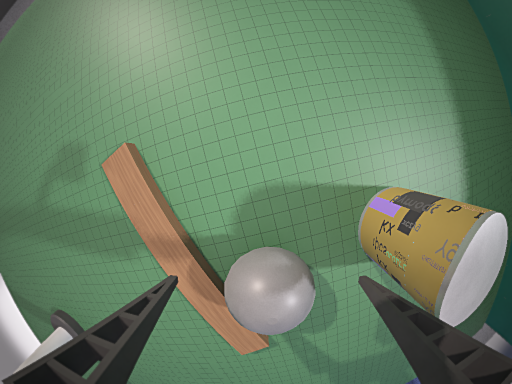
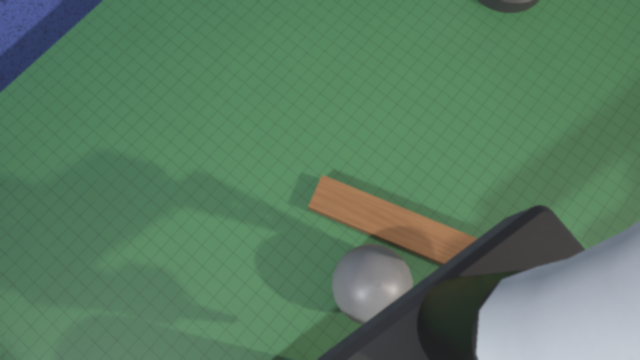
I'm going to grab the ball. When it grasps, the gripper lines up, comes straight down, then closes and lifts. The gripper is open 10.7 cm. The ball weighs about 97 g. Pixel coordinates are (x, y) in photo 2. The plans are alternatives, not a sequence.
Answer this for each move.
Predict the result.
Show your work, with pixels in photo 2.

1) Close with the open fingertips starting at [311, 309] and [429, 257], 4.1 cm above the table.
Way in: clear.
The fingers overlap it by 2.7 cm from their tips.
Width at the pads: 6.5 cm
Once gripped, the pads press on it about 10° from head-on.
Weight: about 97 g
Center of mass: [372, 284], 0.2 cm horizontally from the middle of where it's gripped
The pads can hold that.
Answer: It's held firmly, and lifts cleanly.

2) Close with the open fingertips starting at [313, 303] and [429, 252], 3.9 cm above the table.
Way in: clear.
The fingers overlap it by 2.9 cm from their tips.
Width at the pads: 6.5 cm
Once gripped, the pads press on it about 15° from head-on.
Weight: about 97 g
Center of mass: [372, 284], 0.6 cm horizontally from the middle of where it's gripped
The pads can hold that.
Answer: It's held firmly, and lifts cleanly.
